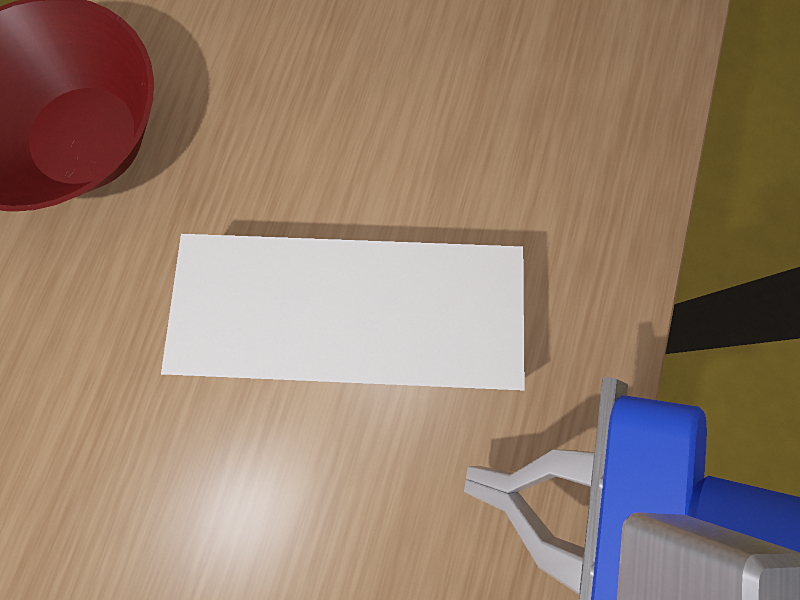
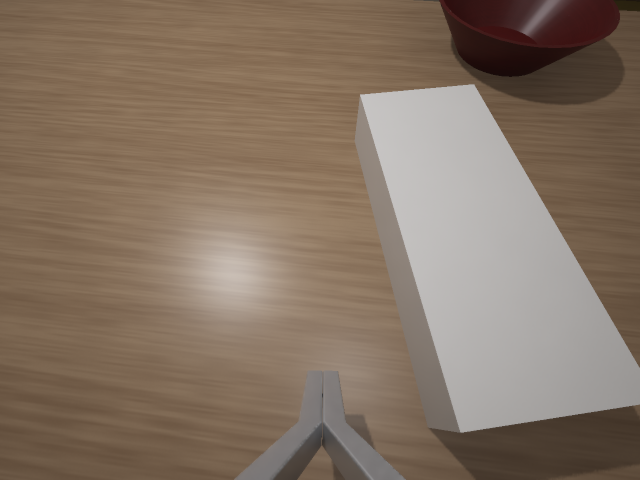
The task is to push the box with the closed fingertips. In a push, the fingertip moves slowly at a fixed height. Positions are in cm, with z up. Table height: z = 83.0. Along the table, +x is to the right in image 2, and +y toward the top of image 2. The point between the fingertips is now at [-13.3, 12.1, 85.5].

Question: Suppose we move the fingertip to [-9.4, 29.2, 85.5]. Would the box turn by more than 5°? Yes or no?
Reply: Yes

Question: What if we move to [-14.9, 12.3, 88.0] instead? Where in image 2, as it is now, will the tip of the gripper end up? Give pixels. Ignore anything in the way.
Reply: [278, 374]

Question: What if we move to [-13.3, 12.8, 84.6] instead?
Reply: [322, 370]
